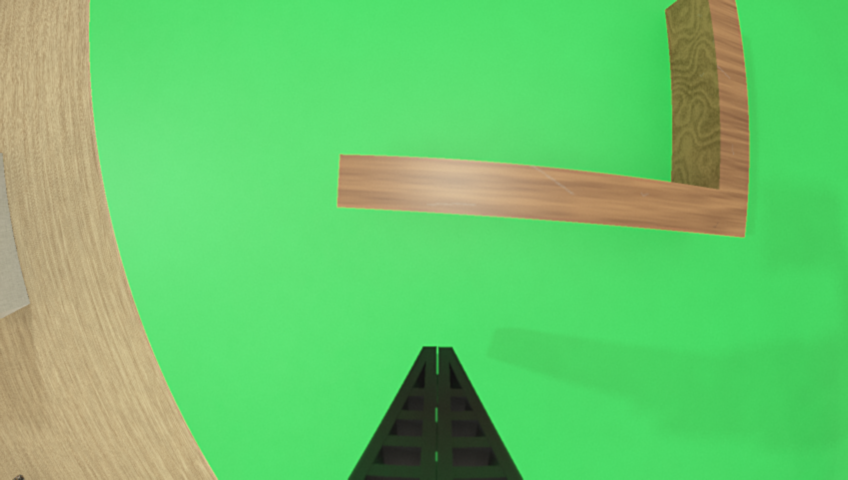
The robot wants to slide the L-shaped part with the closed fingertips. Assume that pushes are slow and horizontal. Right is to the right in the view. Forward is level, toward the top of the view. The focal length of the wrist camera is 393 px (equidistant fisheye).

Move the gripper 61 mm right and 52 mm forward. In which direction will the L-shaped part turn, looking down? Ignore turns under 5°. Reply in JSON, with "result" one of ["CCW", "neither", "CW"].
{"result": "neither"}
